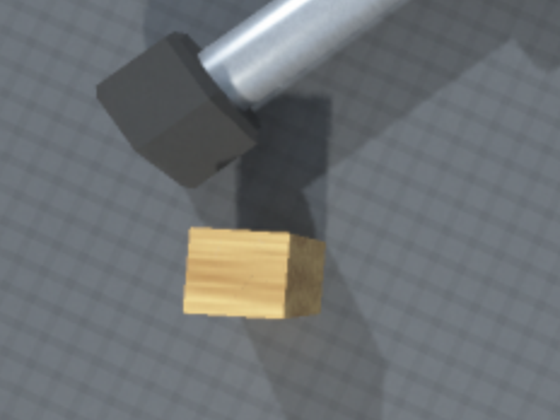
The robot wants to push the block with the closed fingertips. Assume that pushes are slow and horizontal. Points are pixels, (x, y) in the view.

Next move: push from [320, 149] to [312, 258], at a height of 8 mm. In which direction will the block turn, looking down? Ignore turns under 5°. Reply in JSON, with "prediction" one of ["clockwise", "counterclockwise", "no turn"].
{"prediction": "clockwise"}

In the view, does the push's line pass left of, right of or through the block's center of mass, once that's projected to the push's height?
Right of it

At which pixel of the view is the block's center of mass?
[260, 274]

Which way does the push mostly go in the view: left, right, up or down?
down
